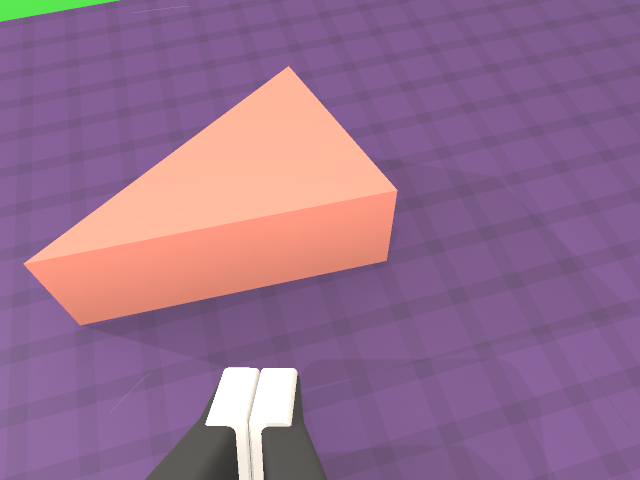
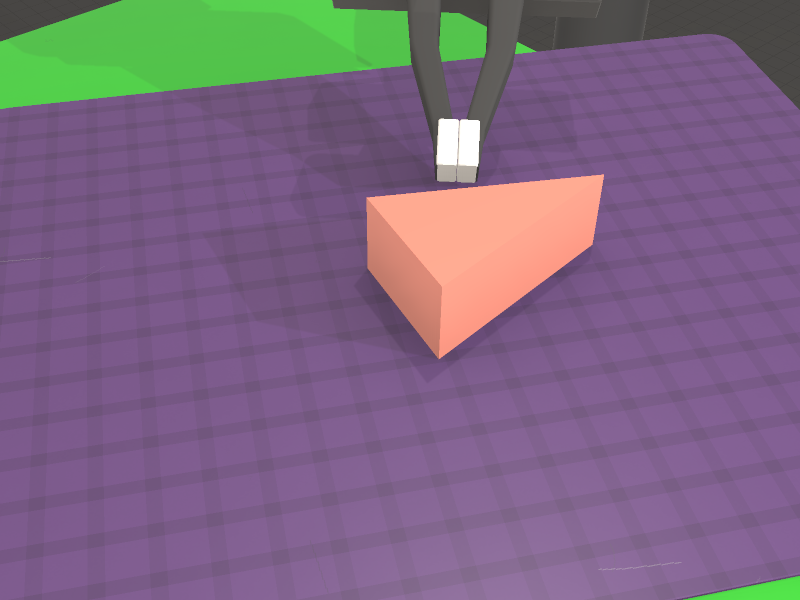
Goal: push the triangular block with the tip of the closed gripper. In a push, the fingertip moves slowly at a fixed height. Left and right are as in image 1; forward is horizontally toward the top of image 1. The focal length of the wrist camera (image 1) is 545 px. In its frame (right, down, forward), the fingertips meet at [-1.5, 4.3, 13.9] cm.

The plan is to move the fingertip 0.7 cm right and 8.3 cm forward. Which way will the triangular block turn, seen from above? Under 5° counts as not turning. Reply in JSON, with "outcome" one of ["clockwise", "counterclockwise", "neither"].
{"outcome": "counterclockwise"}

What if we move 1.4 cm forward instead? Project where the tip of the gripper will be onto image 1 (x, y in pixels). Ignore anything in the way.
[265, 357]

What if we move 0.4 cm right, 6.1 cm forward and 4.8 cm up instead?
[273, 100]

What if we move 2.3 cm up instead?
[250, 379]

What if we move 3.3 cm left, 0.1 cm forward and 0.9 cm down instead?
[147, 416]
